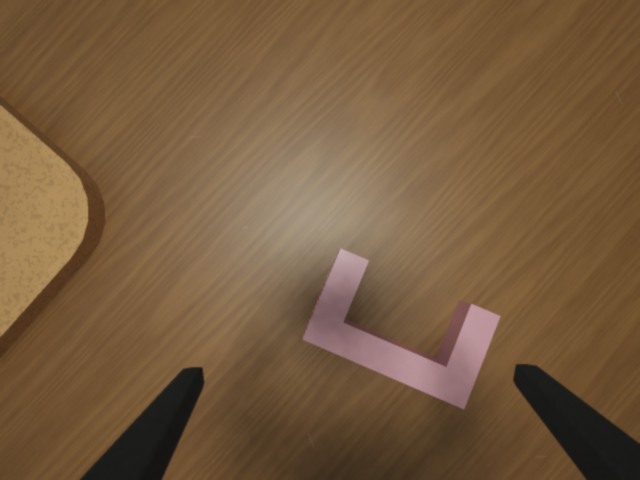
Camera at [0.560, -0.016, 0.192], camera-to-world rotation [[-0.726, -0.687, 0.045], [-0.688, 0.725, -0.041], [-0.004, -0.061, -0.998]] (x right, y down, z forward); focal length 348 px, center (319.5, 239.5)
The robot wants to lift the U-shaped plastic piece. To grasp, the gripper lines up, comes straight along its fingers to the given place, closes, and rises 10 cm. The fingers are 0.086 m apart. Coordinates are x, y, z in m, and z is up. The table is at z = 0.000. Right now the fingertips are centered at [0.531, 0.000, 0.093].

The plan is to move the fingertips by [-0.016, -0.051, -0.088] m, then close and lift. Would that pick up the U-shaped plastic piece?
No.
